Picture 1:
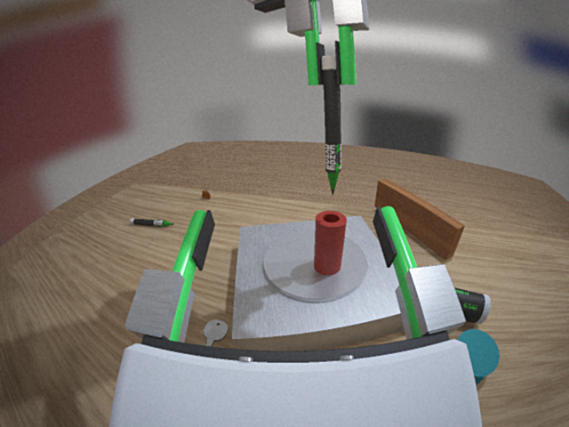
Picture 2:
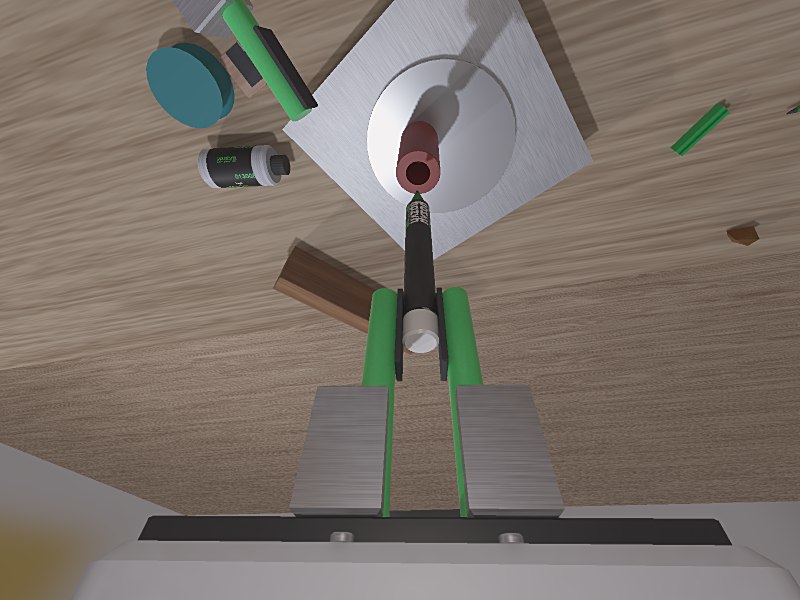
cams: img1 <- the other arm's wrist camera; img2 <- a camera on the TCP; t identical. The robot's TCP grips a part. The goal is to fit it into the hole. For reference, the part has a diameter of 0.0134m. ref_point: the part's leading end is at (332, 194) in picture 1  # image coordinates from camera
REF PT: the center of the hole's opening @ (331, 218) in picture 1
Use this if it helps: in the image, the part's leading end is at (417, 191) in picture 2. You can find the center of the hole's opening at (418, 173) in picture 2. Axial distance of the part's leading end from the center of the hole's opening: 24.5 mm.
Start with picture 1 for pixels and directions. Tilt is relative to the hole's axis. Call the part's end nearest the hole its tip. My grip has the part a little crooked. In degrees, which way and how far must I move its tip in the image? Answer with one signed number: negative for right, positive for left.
2°

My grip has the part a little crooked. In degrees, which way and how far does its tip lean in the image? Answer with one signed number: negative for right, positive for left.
-2°

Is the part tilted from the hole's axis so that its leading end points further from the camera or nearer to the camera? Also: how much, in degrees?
Nearer, 1°

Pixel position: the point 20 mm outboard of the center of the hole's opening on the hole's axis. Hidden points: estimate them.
(332, 199)

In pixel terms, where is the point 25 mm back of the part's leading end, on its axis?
(333, 168)

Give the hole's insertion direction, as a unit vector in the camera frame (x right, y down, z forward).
[0.04, 0.87, 0.49]

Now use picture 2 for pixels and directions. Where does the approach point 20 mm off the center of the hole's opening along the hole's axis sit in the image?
(417, 187)

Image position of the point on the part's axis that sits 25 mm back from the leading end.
(417, 211)

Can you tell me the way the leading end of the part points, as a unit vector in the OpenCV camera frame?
[0.01, -0.69, 0.72]

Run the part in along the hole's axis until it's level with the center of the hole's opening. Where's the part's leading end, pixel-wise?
(418, 174)

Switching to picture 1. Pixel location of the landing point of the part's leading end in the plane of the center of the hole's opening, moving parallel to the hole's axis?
(331, 217)
